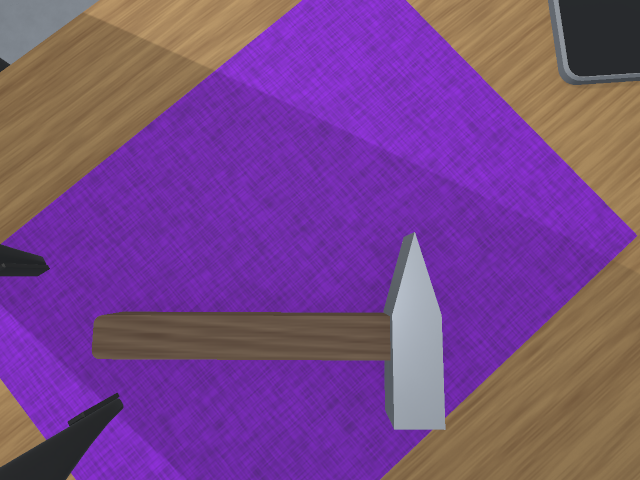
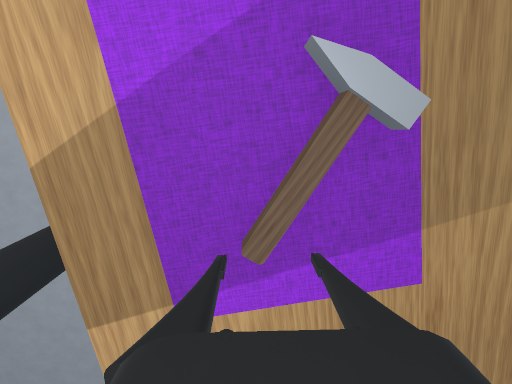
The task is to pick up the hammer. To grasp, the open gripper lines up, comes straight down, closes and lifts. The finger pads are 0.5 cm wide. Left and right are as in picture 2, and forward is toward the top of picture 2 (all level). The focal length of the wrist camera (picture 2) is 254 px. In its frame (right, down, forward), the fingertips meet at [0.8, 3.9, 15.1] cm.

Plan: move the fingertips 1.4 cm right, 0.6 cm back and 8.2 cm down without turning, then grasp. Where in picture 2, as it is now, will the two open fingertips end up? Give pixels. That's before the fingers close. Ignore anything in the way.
[250, 219] and [305, 219]

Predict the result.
It swings in the fingers, since they grip too far from its center of mass.
